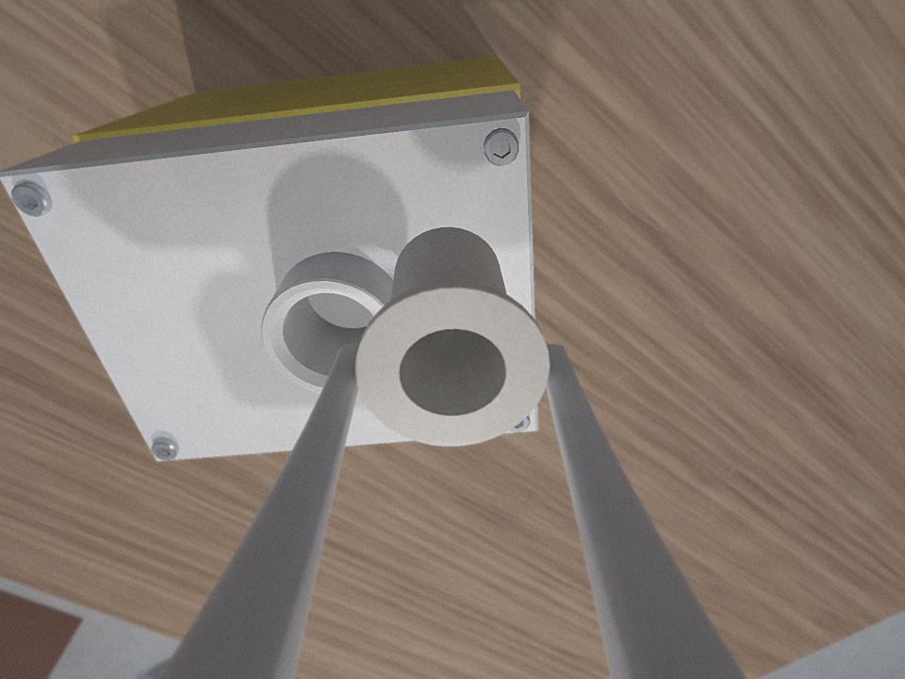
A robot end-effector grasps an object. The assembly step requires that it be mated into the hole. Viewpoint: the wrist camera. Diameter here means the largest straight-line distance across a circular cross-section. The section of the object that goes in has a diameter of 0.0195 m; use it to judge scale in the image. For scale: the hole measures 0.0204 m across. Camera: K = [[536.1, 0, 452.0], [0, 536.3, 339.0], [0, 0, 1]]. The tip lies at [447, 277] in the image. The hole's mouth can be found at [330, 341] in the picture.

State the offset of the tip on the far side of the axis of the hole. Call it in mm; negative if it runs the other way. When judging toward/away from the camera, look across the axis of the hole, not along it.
-21.1
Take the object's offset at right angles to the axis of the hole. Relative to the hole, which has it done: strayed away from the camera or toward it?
toward
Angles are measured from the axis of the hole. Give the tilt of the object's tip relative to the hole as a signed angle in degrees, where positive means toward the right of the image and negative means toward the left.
-2°
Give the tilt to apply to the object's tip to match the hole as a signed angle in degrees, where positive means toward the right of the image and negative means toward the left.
+2°
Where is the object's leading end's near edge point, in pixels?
[461, 228]
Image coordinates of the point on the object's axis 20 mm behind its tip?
[450, 335]
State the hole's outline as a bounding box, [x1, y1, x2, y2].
[280, 297, 380, 381]
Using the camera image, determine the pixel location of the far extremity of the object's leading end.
[435, 322]
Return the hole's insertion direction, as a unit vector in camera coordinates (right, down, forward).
[0.00, -0.53, 0.85]
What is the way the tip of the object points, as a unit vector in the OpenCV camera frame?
[-0.03, -0.53, 0.84]
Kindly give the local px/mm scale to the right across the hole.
5.0
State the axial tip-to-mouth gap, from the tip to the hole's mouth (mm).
2.7
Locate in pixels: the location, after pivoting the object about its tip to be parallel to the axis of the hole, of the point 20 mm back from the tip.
[446, 335]
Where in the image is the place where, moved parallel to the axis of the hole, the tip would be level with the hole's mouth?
[447, 271]
